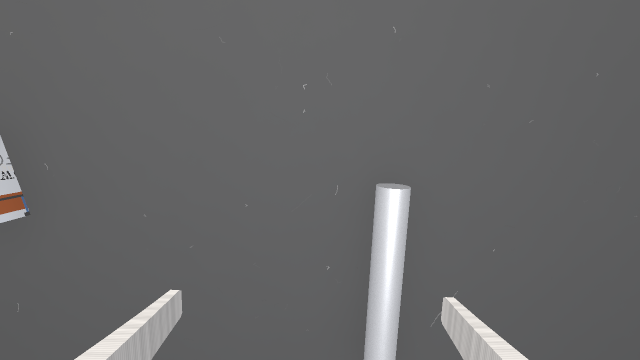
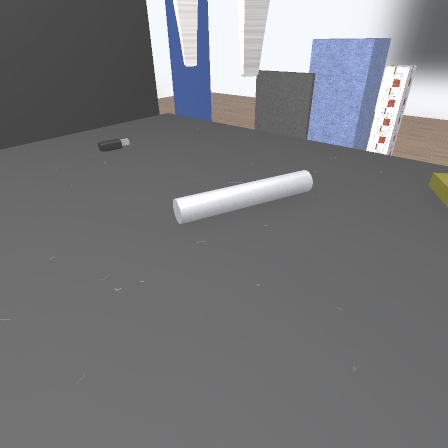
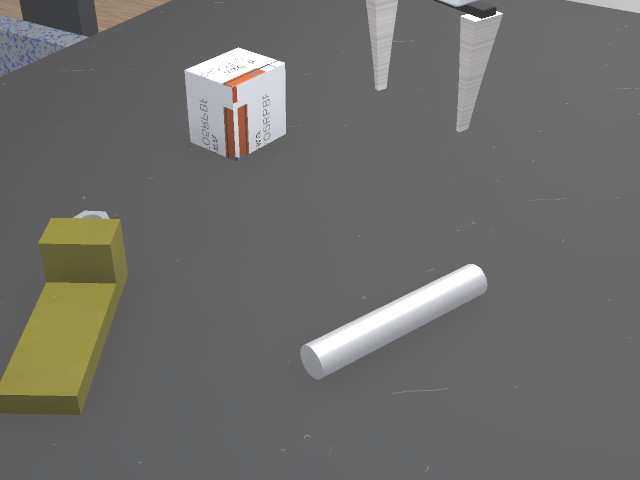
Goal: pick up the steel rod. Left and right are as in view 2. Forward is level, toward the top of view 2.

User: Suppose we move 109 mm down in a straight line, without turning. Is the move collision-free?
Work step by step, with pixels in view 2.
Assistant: Path of the gripper's tip: [215, 70] to [219, 214]
Height above the table: 144 mm to 35 mm
Nothing is in the way.
Answer: Yes.
